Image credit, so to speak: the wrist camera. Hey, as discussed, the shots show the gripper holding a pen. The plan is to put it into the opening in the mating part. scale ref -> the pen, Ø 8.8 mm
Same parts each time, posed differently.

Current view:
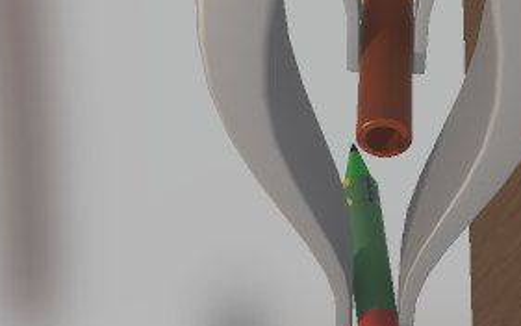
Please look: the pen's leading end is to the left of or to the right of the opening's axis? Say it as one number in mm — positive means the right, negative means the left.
-7.3

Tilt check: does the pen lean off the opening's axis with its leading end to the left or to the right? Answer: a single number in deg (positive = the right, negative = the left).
-8
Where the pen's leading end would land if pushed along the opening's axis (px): [353, 139]

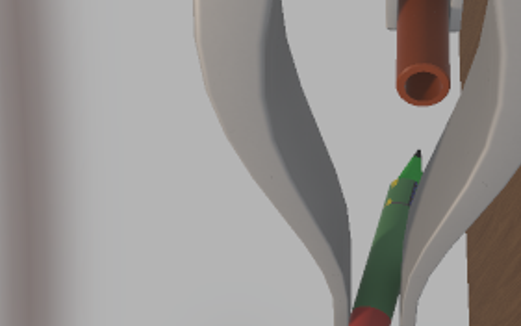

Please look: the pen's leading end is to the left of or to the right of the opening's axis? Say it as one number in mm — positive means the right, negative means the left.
-1.0

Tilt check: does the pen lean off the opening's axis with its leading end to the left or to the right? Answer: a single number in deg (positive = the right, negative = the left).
12

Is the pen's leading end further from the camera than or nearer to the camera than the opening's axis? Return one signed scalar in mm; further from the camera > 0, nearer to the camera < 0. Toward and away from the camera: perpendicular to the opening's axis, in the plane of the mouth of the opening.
3.5
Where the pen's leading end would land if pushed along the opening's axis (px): [419, 97]
